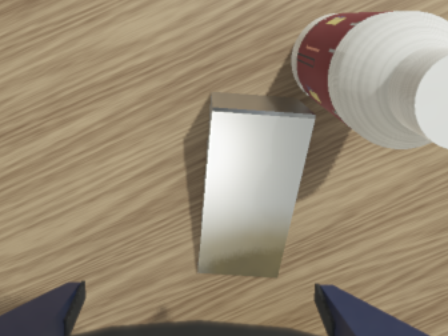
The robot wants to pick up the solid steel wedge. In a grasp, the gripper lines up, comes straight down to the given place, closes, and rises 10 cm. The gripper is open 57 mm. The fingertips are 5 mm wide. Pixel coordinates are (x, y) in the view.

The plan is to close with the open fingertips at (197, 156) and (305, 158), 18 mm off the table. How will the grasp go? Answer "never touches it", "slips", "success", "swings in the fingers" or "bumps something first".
success
